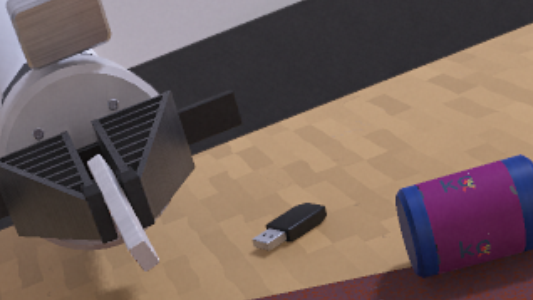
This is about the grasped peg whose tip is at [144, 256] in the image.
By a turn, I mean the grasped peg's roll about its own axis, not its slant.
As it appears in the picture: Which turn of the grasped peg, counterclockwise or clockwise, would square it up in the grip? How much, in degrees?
16° clockwise
